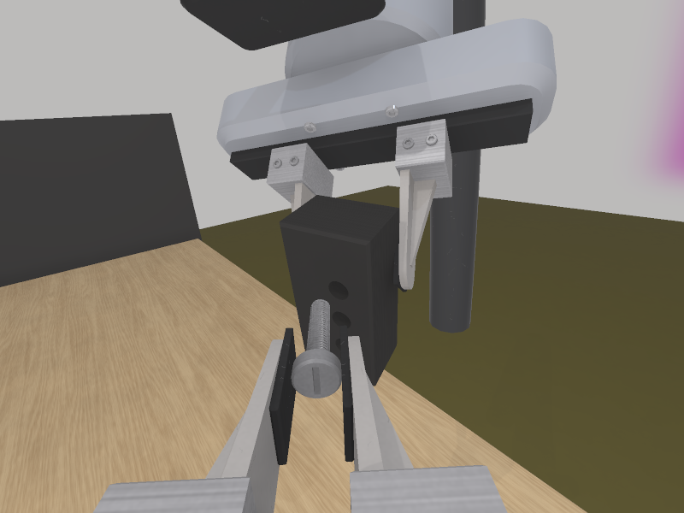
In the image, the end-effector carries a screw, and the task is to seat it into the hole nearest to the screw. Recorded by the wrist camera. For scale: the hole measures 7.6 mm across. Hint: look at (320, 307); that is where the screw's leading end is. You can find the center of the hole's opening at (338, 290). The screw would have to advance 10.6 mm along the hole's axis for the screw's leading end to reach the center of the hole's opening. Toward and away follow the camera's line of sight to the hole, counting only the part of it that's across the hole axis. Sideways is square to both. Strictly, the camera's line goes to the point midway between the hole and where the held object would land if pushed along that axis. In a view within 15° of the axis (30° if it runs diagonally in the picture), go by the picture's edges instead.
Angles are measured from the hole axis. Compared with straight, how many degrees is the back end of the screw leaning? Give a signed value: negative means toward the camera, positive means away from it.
-28°
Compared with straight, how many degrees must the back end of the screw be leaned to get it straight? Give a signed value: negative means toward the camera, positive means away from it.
+28°
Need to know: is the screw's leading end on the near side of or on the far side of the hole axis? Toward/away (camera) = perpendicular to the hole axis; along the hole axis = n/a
near side
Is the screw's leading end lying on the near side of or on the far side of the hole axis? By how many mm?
near side, 1.1 mm
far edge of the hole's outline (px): (333, 296)
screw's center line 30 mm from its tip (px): (316, 378)
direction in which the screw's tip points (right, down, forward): [-0.03, -0.39, 0.92]
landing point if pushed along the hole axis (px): (337, 287)
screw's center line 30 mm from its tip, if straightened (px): (255, 383)
